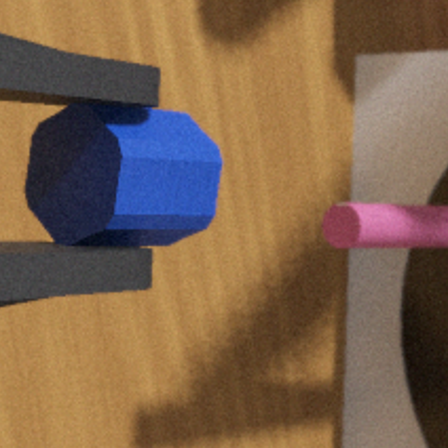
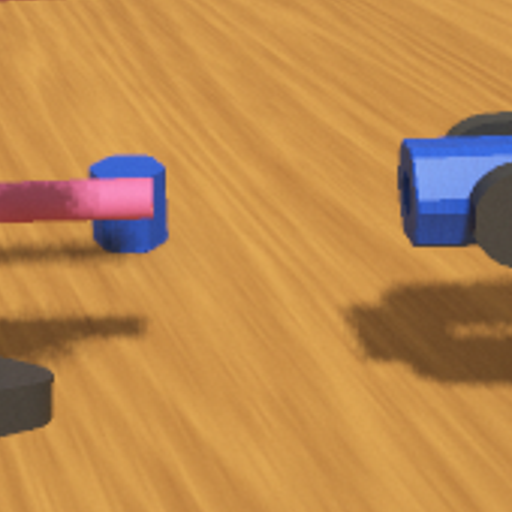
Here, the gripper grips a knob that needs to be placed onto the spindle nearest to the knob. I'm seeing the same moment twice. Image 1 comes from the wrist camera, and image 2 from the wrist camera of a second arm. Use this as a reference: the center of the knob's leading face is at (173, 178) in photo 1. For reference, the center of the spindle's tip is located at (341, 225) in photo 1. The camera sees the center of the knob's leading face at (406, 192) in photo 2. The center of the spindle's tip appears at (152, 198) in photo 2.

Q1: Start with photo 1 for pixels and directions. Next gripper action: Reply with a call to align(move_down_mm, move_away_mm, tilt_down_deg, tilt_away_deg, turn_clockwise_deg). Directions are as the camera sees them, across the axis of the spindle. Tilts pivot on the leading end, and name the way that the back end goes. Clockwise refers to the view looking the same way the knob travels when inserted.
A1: align(5.3, 2.0, 0, 0, 0)
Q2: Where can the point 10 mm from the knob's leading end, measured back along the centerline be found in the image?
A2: (110, 175)
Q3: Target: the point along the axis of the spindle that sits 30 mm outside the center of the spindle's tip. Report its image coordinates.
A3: (192, 224)
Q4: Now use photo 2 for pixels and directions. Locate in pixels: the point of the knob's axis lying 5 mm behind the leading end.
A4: (443, 191)
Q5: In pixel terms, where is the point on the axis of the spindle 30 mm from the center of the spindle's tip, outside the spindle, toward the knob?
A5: (359, 191)
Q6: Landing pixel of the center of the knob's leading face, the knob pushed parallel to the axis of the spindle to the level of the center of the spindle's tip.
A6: (152, 200)
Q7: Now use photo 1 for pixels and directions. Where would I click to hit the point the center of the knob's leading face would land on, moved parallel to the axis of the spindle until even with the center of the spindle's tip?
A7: (354, 186)
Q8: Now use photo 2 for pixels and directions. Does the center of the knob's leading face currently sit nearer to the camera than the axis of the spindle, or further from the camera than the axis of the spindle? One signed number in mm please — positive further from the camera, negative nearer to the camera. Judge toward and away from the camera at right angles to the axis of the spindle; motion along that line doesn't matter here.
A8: -5.6
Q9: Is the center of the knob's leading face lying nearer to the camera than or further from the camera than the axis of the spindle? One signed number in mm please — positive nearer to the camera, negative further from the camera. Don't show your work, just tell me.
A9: 5.6
